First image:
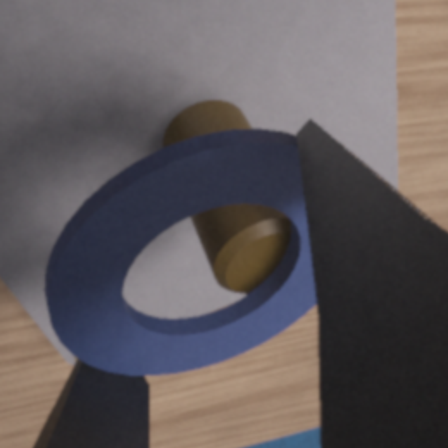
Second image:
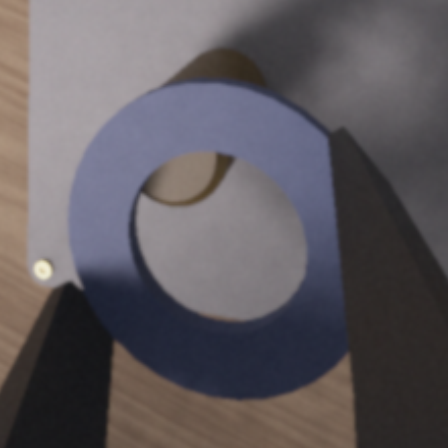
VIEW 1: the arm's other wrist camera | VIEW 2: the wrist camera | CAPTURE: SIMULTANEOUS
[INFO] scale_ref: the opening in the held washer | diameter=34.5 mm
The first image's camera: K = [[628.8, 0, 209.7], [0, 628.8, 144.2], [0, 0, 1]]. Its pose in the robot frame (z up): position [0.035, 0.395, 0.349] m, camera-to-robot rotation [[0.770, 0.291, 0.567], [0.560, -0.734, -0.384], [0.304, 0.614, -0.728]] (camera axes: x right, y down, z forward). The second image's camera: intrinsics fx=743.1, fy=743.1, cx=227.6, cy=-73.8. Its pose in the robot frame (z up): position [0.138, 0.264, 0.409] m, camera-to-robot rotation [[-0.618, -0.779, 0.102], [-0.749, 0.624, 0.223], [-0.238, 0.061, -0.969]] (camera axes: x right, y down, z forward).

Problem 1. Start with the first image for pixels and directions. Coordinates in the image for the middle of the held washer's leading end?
[207, 257]
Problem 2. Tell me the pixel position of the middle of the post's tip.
[268, 264]
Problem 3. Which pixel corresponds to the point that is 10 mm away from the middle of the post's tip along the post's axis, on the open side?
[288, 303]
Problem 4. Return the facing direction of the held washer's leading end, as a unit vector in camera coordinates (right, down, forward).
[-0.33, -0.60, 0.73]
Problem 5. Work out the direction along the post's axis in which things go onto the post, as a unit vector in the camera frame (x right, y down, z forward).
[-0.30, -0.61, 0.73]
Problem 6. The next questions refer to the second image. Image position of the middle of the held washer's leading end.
[220, 232]
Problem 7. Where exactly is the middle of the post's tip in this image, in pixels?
[169, 154]
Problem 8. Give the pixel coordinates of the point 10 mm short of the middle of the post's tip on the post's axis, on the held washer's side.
[152, 174]
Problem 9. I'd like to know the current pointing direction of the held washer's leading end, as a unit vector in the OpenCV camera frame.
[0.27, -0.06, 0.96]
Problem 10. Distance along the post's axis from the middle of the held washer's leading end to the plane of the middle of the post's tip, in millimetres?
3 mm
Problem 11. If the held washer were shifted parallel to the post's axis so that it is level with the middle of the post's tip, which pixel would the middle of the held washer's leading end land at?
[223, 226]
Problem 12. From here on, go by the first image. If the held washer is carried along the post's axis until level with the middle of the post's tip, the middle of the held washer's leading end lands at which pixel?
[203, 248]
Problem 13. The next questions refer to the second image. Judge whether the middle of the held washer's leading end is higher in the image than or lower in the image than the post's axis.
Lower
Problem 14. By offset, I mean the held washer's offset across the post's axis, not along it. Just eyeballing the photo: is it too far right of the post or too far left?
It's too far right.
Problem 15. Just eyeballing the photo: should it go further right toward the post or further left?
It should go further left.
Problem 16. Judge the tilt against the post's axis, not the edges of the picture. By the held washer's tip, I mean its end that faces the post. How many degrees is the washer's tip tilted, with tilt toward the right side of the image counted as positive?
2°
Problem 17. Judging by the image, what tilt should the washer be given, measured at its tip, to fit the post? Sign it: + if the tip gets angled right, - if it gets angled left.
-2°
